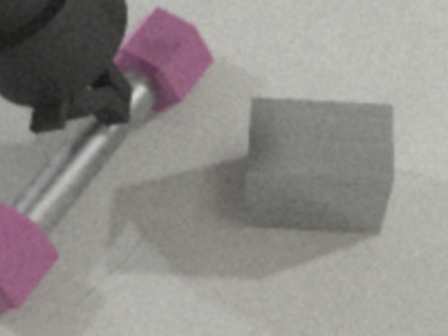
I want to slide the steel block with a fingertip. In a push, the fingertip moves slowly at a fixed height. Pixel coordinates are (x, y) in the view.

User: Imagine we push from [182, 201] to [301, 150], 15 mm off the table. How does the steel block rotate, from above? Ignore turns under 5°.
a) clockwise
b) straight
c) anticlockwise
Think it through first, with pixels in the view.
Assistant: In the view, it goes mostly right.
The center of mass is at [316, 167]. Projected to the push's height, it's at [314, 180].
The push's line passes above the center of mass.
Pushing right, above the center of mass, turns it clockwise.
Answer: a
